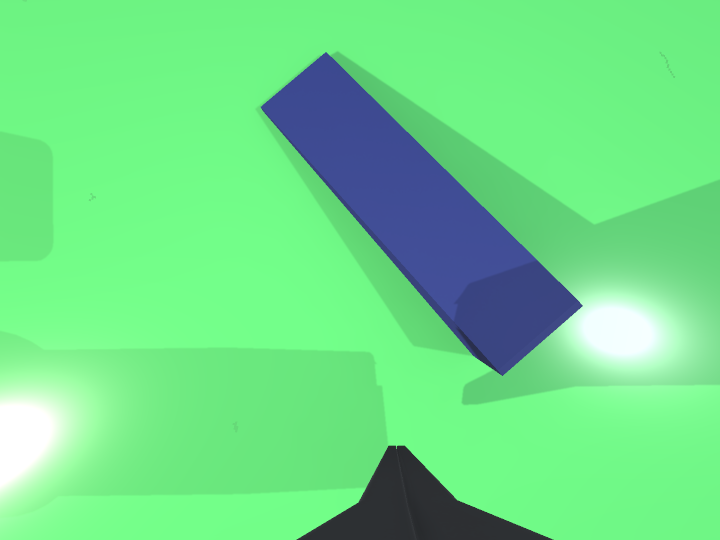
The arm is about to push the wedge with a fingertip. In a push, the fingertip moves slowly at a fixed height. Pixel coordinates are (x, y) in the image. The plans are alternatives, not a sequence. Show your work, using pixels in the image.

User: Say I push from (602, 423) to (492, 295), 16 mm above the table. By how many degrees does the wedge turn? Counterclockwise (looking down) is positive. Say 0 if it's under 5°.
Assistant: Center of mass: (432, 234)
The line of the push goes through the center of mass.
That leaves almost no lever to turn it.
Answer: 0

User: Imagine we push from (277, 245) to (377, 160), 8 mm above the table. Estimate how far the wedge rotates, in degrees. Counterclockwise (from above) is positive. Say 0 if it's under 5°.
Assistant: Center of mass: (432, 234)
Looking along the push, its line passes 30 mm left of the center of mass.
Pushing on the left turns it clockwise.
Answer: -20

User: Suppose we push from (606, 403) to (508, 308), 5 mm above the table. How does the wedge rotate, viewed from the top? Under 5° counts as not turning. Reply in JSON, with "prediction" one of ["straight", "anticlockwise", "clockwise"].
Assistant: Center of mass: (432, 234)
Looking along the push, its line passes 1 mm right of the center of mass.
That leaves almost no lever to turn it.
Answer: {"prediction": "straight"}

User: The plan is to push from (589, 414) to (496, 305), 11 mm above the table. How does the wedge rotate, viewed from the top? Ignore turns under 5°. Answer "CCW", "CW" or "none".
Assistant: Center of mass: (432, 234)
The line of the push goes through the center of mass.
That leaves almost no lever to turn it.
Answer: none

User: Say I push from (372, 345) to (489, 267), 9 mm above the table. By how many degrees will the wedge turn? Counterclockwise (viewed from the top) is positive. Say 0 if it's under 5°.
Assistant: Center of mass: (432, 234)
Looking along the push, its line passes 19 mm right of the center of mass.
Pushing on the right turns it counterclockwise.
Answer: 26

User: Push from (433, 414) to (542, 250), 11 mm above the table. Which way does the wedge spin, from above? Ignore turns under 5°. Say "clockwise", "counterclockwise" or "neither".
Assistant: Center of mass: (432, 234)
Looking along the push, its line passes 31 mm right of the center of mass.
Pushing on the right turns it counterclockwise.
Answer: counterclockwise
